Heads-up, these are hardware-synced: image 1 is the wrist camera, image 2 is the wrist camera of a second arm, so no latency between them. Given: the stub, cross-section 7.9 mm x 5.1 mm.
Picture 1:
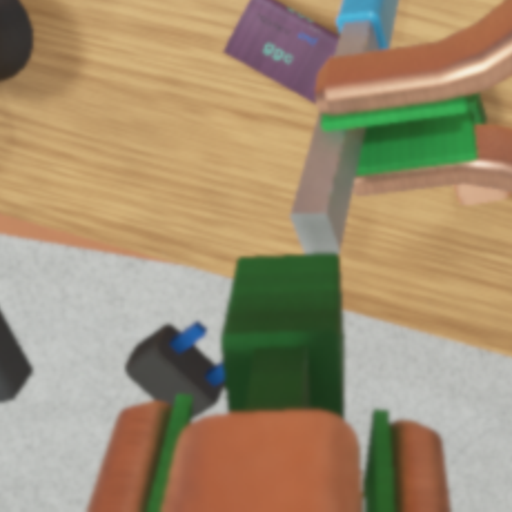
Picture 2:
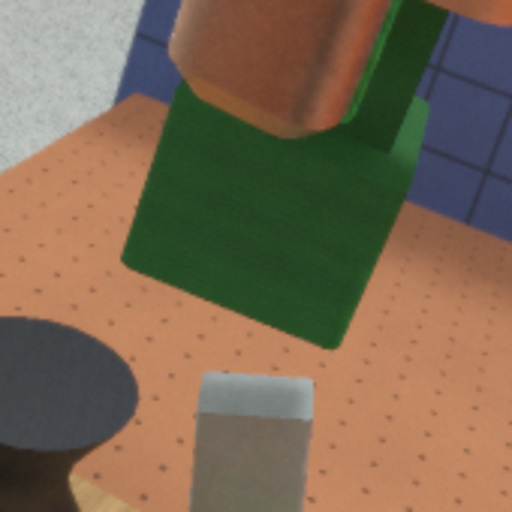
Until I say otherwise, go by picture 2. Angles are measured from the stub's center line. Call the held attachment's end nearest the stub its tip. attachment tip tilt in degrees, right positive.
-13

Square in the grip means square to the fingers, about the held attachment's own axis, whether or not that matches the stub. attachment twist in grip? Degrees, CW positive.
-8°

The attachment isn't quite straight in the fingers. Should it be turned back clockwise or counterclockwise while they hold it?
It should be turned back clockwise, 8 degrees.

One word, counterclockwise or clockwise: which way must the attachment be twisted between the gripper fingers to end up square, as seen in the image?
clockwise

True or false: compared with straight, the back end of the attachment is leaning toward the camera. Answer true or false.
true

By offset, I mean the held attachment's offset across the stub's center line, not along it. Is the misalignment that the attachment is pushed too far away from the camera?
Yes

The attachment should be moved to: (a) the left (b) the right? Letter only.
b

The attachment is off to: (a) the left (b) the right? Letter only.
a

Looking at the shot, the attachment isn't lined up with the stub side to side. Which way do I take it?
Right

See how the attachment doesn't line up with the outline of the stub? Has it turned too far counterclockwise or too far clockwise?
clockwise

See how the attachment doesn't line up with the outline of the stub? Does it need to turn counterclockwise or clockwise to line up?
counterclockwise
